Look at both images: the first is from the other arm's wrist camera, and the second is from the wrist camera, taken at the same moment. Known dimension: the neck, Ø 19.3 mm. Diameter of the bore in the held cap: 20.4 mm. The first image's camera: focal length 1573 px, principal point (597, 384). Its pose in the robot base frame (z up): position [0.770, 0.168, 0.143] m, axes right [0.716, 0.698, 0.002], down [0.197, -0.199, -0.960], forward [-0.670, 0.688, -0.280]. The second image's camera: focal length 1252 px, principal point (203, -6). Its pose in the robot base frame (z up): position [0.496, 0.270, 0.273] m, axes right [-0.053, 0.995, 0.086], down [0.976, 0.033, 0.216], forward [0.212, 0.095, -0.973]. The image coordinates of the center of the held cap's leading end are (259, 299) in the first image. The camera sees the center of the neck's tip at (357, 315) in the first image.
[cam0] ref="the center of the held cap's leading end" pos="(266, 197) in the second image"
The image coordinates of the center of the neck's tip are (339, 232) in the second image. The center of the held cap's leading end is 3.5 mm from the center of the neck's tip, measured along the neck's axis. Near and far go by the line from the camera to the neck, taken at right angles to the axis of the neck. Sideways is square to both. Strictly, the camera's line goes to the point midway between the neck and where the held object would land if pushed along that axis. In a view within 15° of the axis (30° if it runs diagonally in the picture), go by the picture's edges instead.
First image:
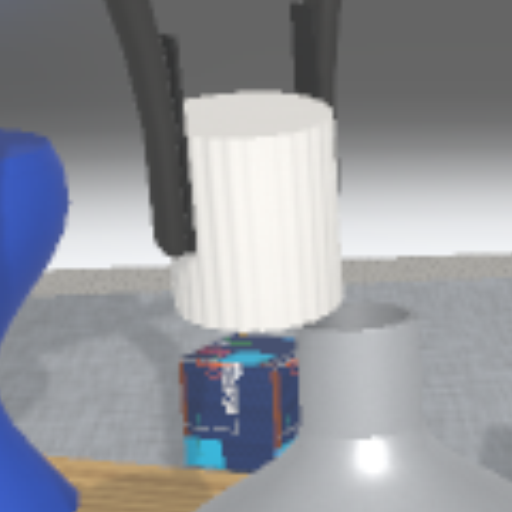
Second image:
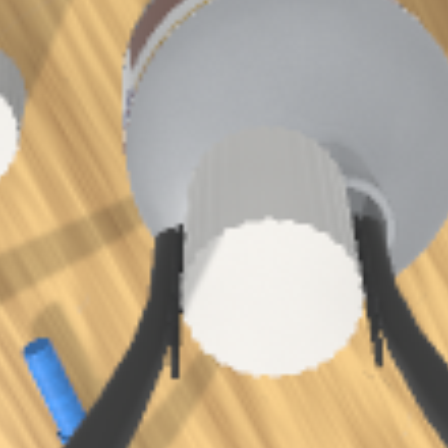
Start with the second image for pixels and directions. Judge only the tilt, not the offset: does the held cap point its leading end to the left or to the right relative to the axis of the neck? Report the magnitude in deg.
8° right
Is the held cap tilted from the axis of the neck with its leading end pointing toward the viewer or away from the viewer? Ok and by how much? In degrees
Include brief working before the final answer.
Leading end at (266, 197)
20 mm back along its center line: (270, 264)
If it were straight, that would be at (285, 249)
The difference has a component of 8.8 px away from the viewer
At about 6.44 px/mm, that's 8.8 / 6.44 = 1.4 mm
Its rear end leans asin(1.4 / 20) = 4° that way, so its leading end points toward the viewer
=> 4° toward
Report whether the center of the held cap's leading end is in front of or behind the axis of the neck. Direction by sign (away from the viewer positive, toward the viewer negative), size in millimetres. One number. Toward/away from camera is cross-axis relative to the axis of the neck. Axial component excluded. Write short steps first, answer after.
The second image: leading end at (266, 197), neck at (339, 232)
The first image: leading end at (259, 299), neck at (357, 315)
Let g be the gap along the axis, d the offset away from the second image's camera, and s the offset to the right in the second image
s ≈ -8.6 mm
In the second image it looks -9.7 mm out along the axis: 0.43 g + 0.9 d + 0.04 s = -9.7
In the first image it looks 2.9 mm out along the axis: 0.97 g - 0.11 d + 0.21 s = 2.9
Solving: g = 3.5 mm, d = -12.1 mm
=> -12.1
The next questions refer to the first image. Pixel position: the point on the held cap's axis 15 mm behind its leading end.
(252, 206)
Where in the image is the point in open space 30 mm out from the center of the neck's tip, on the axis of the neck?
(349, 121)
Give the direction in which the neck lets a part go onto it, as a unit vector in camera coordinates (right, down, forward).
[0.00, 0.96, 0.28]
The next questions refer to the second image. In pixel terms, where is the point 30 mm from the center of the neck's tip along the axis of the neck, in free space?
(380, 318)
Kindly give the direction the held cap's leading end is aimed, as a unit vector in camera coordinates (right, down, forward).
[0.02, -0.33, 0.94]
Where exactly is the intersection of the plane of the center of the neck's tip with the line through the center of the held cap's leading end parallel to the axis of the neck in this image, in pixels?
(263, 189)
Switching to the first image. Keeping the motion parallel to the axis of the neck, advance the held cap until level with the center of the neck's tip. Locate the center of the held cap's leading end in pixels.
(261, 321)
